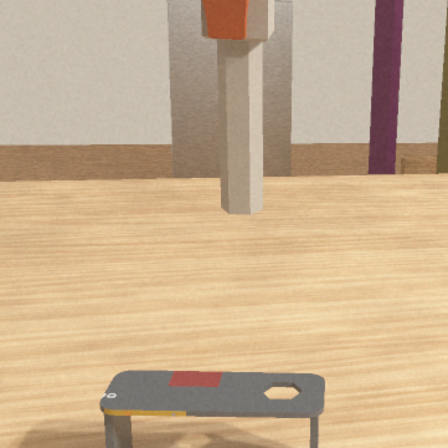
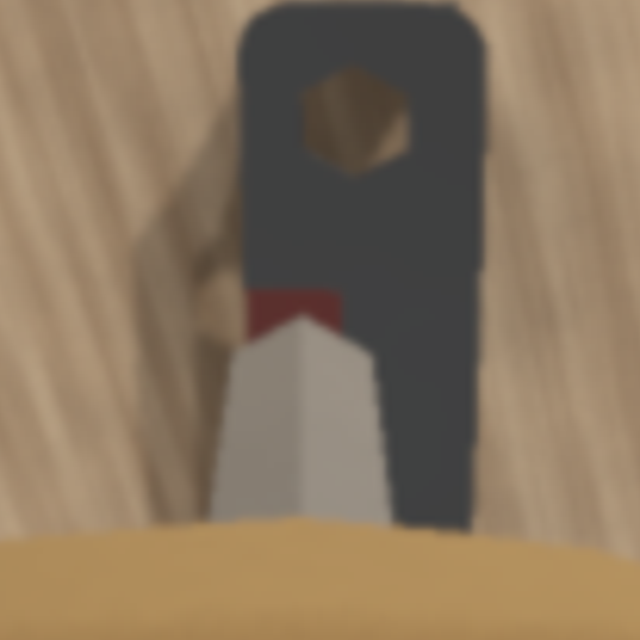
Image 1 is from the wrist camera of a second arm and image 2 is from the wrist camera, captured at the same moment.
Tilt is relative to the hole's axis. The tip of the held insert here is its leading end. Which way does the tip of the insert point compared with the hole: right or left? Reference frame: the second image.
Left

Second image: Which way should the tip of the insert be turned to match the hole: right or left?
Right

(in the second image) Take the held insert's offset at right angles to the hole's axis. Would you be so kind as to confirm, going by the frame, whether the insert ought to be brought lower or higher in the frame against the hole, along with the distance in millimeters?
Higher, 14.8 mm

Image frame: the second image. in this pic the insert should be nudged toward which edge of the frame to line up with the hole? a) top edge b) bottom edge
a
